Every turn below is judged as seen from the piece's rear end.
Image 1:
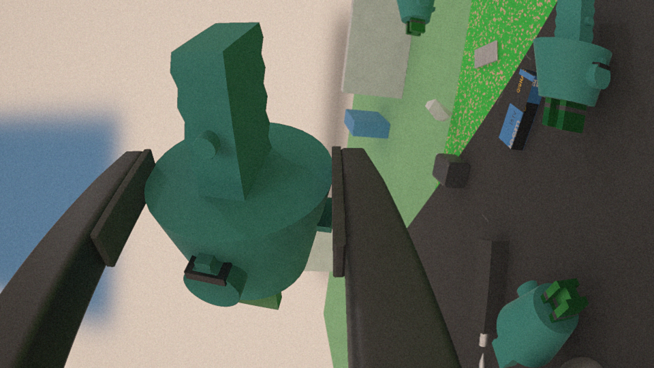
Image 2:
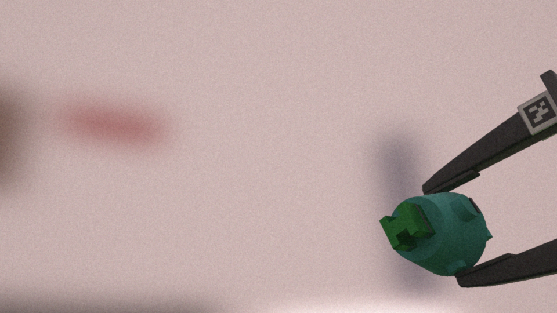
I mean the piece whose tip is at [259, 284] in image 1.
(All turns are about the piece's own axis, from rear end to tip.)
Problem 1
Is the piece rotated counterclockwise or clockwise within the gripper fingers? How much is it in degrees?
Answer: 9° clockwise
